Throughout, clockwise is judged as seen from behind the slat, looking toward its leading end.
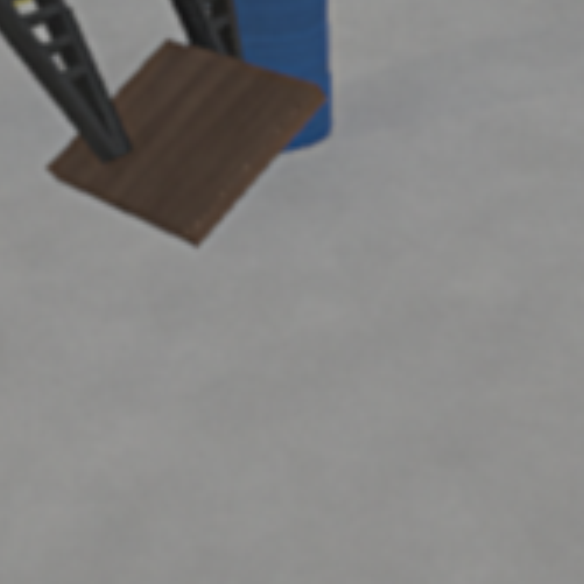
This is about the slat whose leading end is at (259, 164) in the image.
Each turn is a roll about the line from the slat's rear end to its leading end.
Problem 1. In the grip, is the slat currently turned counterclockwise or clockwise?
clockwise
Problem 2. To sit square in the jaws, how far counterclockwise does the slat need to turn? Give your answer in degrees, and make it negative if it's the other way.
30
